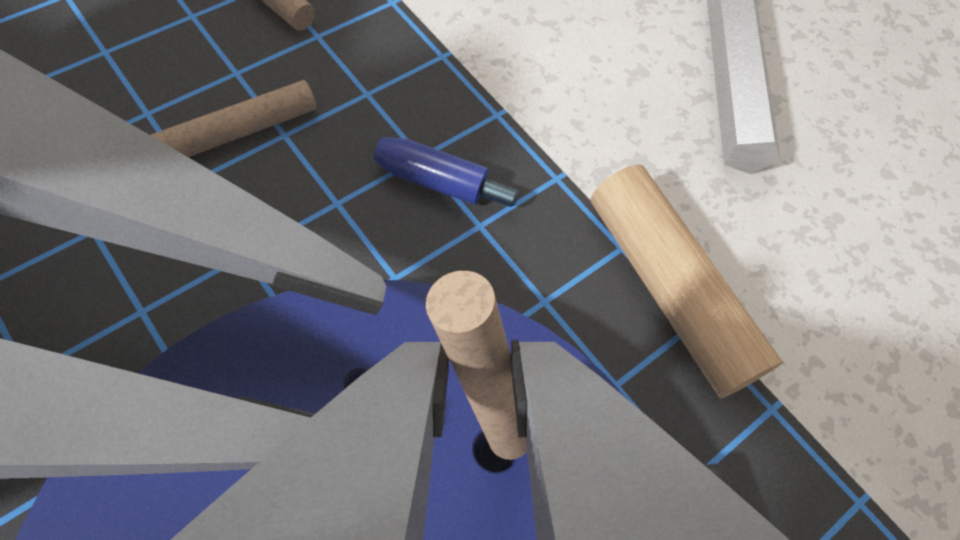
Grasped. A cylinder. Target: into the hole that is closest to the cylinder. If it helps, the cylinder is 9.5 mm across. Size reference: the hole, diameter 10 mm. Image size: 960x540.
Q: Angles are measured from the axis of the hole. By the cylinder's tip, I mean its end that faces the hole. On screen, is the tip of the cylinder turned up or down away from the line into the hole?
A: down
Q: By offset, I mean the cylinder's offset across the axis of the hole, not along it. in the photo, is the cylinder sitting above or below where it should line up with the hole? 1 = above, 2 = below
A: 1
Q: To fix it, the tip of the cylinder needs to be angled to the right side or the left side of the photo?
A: It needs to be angled to the left side.
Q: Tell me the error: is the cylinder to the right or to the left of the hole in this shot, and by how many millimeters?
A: To the right, 2.3 millimeters
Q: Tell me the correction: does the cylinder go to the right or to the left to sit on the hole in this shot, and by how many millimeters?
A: To the left, 2.3 millimeters
